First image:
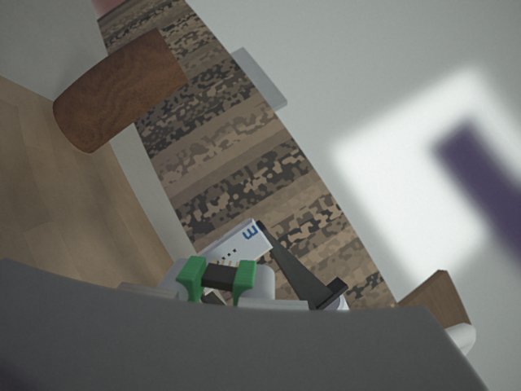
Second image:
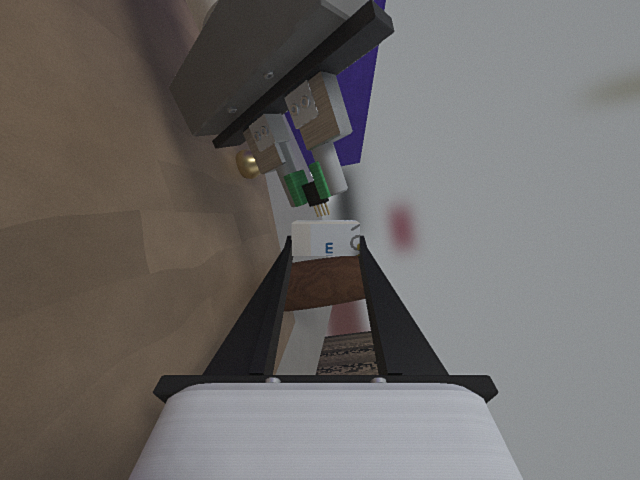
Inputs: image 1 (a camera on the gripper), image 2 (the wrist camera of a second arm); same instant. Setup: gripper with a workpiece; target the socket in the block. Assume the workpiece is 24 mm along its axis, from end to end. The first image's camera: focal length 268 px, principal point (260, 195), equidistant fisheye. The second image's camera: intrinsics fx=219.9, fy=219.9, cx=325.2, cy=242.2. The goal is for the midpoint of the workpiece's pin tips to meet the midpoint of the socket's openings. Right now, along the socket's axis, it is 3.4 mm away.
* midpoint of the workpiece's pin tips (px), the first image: (227, 261)
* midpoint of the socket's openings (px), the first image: (226, 256)
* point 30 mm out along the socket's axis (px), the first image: (229, 267)
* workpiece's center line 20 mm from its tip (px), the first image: (219, 281)
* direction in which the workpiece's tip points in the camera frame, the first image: [0.05, -0.22, 0.97]
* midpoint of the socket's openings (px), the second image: (324, 220)
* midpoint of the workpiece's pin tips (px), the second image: (323, 215)
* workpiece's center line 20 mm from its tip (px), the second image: (313, 187)
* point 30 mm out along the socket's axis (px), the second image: (324, 175)
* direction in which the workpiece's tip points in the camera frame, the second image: [0.35, 0.89, 0.28]
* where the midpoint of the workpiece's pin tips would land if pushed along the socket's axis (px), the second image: (323, 220)
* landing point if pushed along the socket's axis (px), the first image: (226, 260)
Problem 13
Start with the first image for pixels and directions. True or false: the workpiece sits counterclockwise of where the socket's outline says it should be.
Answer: False.
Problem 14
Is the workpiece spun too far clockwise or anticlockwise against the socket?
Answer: clockwise
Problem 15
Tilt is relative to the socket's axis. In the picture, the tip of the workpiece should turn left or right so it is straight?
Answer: left
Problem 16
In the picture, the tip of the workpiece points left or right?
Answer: right
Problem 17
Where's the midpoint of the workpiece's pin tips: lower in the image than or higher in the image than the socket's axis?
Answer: lower
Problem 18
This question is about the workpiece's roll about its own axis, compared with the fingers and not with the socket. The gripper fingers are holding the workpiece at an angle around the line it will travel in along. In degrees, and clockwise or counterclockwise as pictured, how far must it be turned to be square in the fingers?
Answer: 6 degrees, counterclockwise
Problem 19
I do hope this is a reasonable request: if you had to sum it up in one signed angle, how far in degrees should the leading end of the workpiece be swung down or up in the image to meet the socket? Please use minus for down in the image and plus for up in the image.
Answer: -17°
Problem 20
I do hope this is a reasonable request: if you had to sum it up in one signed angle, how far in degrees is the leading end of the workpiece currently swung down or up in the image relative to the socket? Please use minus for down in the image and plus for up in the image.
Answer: +17°
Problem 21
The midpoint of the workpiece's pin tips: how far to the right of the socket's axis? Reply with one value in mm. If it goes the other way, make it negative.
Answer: 0
